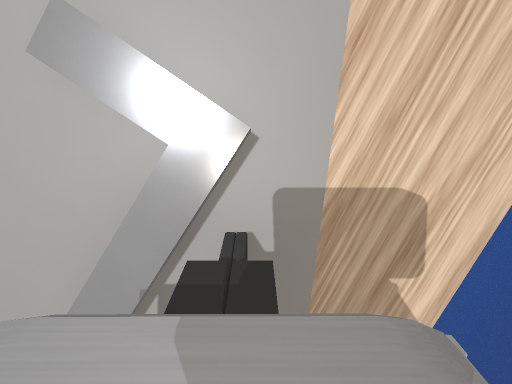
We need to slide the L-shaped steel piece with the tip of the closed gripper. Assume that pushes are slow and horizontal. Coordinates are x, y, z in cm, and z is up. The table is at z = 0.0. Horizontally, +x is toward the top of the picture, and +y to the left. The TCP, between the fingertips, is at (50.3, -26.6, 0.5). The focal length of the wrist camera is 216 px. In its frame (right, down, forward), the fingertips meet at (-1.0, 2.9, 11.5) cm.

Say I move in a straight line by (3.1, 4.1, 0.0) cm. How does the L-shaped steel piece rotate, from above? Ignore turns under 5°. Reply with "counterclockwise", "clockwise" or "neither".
neither

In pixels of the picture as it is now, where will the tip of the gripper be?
(156, 187)

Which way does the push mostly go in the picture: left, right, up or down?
left

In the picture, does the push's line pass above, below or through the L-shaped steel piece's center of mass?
Through it

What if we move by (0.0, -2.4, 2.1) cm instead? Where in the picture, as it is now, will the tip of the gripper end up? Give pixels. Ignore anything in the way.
(286, 264)
